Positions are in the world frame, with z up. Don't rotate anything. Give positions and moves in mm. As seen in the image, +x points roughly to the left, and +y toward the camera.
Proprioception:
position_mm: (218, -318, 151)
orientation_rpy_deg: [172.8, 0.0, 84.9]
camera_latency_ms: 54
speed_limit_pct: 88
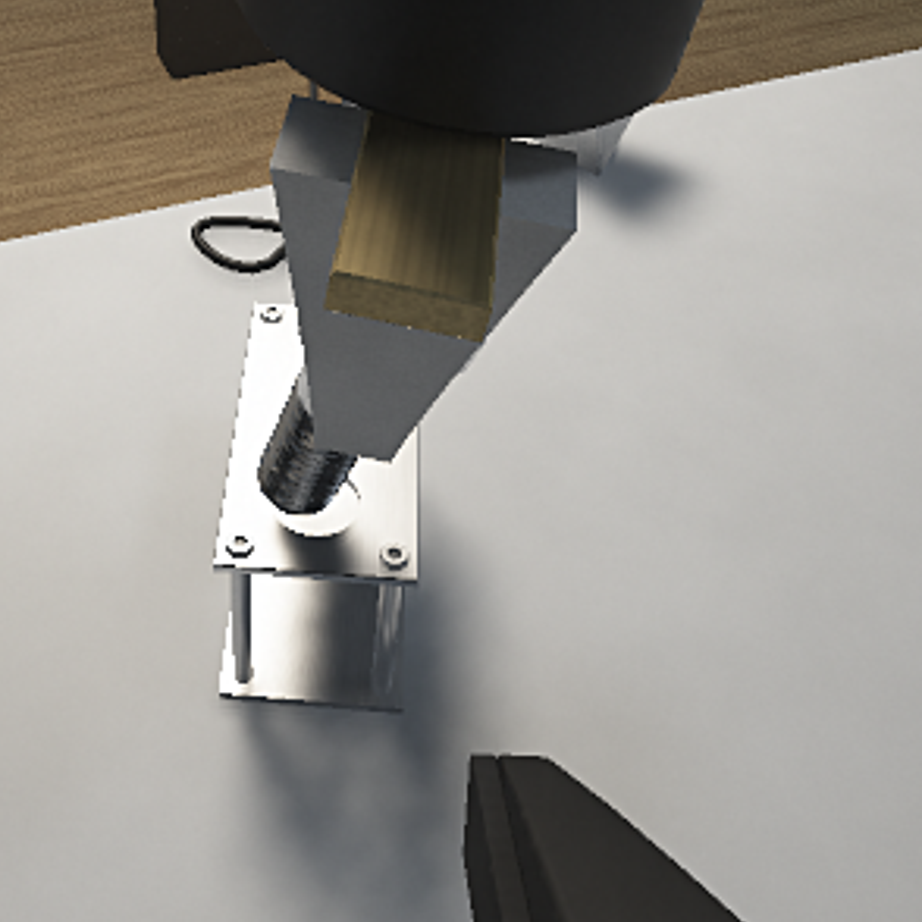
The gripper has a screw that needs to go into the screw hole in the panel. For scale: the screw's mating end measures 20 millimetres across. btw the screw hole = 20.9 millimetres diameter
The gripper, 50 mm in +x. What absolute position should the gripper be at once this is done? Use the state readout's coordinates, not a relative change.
(268, -318, 151)
